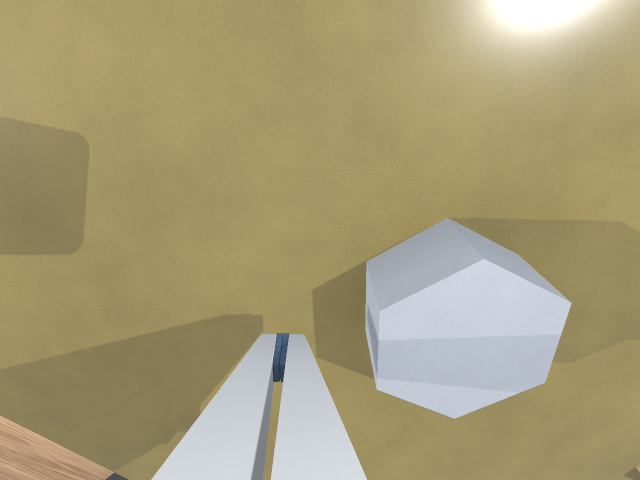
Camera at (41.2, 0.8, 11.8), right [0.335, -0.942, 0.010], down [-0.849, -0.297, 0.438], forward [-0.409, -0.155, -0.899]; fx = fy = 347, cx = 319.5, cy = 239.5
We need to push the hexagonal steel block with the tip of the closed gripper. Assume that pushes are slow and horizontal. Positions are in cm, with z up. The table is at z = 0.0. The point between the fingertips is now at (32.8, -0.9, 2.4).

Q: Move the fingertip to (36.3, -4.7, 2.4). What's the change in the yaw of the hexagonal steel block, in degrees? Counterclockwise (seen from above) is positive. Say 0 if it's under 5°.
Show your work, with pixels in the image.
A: The push goes from (283, 341) to (425, 290).
In the image, it goes mostly right.
The center of mass is at (451, 318). Projected to the push's height, it's at (459, 334).
The push's line passes above the center of mass.
Pushing right, above the center of mass, turns it clockwise.
Answer: -27

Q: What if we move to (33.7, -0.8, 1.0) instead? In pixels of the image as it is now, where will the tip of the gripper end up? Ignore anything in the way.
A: (290, 295)

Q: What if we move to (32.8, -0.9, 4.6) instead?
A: (277, 392)
